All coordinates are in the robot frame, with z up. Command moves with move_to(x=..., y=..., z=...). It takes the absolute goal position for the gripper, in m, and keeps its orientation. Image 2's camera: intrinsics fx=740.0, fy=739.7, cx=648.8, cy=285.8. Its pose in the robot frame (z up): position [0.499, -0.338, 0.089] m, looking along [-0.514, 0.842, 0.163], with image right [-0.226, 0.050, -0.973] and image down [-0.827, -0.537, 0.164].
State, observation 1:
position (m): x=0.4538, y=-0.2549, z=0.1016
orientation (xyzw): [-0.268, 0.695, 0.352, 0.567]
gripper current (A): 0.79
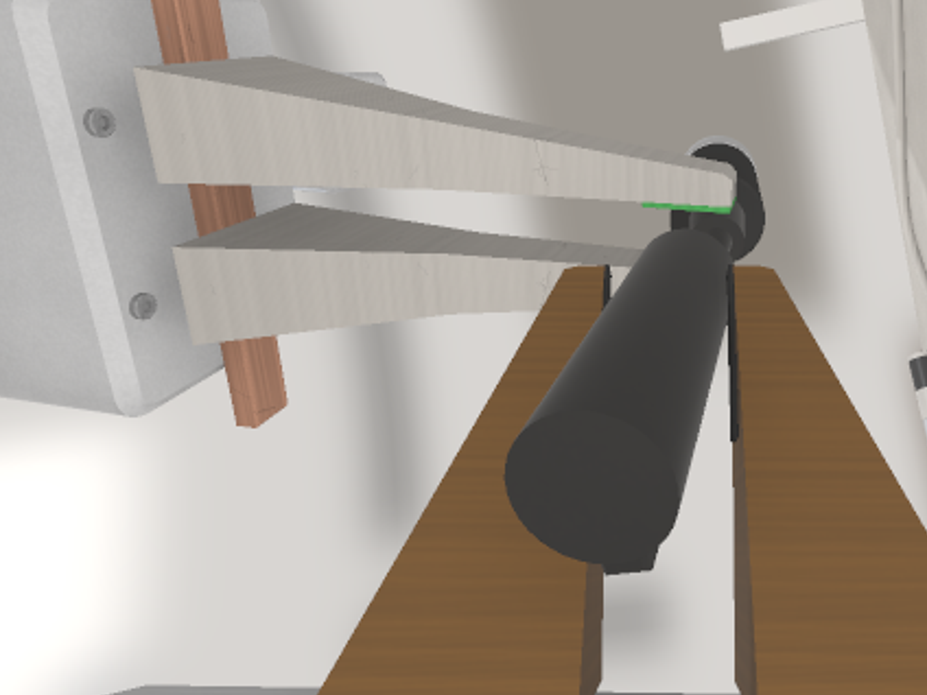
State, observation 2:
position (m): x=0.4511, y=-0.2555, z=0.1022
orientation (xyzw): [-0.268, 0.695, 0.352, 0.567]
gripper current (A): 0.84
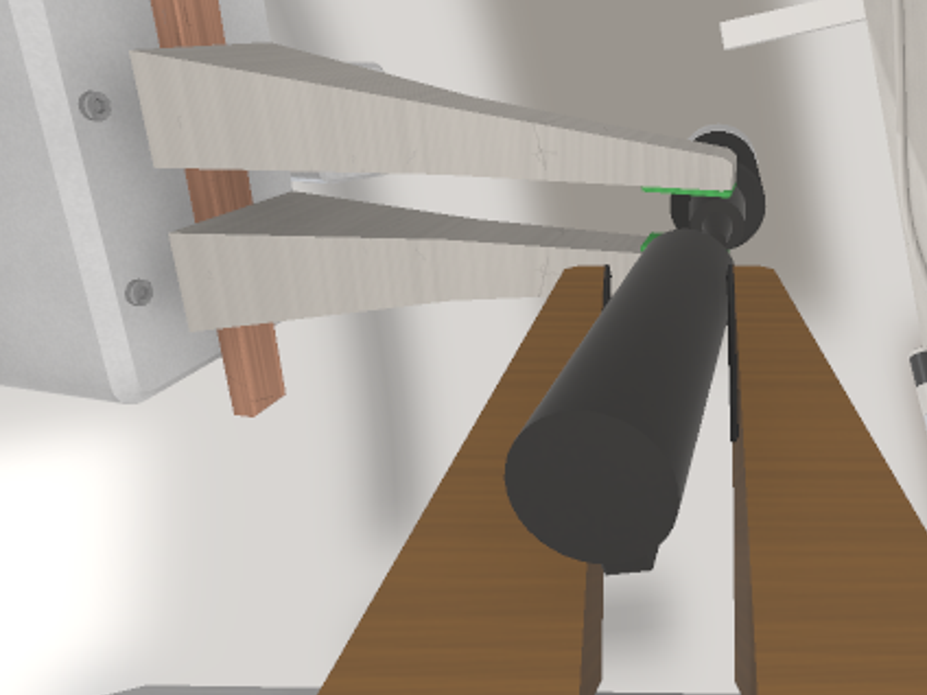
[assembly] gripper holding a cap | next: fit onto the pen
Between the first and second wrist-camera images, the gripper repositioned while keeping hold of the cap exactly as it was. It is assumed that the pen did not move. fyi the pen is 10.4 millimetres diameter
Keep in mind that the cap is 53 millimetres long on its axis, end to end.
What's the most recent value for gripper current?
0.84 A

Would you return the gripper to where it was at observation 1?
move_to(x=0.4538, y=-0.2549, z=0.1016)

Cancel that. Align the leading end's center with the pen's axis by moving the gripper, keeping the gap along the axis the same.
move_to(x=0.4521, y=-0.2552, z=0.0975)

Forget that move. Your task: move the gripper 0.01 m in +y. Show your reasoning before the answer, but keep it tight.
Now at x=0.4511, y=-0.2555, z=0.1022
Move by x=0.0000, y=0.0100, z=0.0000
x: 0.4511 + 0.0000 = 0.4511
y: -0.2555 + 0.0100 = -0.2455
z: 0.1022 + 0.0000 = 0.1022
=> move_to(x=0.4511, y=-0.2455, z=0.1022)
